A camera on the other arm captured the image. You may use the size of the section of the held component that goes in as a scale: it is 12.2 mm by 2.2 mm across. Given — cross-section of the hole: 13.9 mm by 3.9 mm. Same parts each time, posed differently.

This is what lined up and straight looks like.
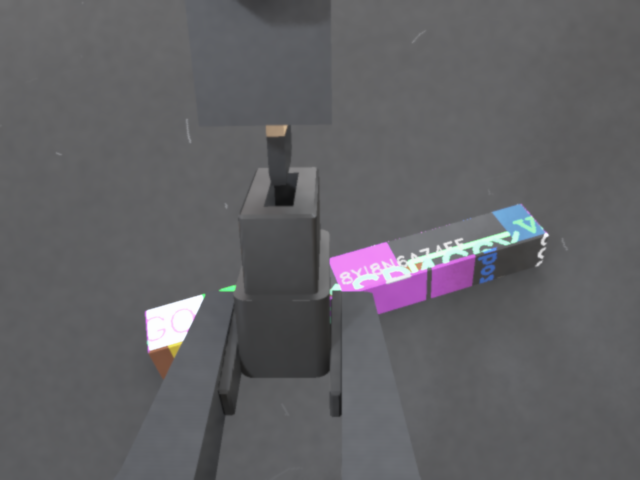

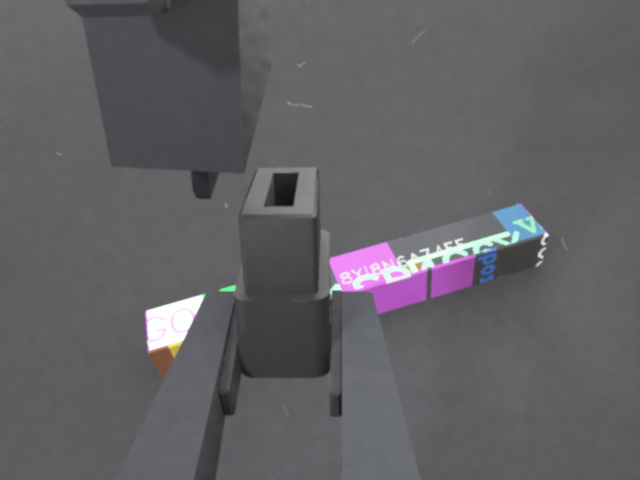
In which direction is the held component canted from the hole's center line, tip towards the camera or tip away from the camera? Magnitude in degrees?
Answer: 12.3° away
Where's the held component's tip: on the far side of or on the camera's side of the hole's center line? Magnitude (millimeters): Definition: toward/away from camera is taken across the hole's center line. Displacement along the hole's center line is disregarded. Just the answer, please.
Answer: 2 mm to the far side
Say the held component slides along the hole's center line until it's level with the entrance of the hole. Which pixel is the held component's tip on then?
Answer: (211, 189)
